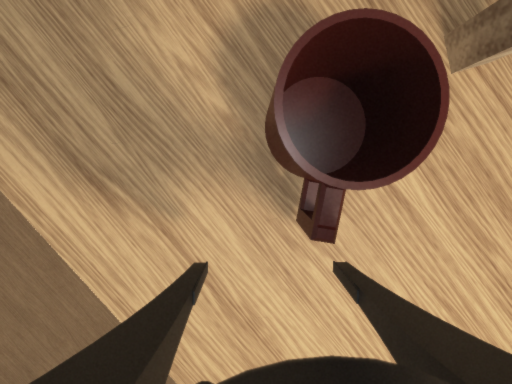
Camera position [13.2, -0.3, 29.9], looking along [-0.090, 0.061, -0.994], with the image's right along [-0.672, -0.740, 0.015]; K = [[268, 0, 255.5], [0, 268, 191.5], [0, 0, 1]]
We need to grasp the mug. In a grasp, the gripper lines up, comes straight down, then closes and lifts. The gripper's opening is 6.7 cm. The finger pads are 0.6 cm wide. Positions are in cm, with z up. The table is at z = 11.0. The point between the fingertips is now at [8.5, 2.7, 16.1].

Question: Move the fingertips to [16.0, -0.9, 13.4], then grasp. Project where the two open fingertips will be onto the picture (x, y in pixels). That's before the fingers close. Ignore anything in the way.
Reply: [172, 121] and [283, 122]

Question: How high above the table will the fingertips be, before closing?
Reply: 2.4 cm

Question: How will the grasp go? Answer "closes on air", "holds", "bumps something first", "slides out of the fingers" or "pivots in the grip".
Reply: holds
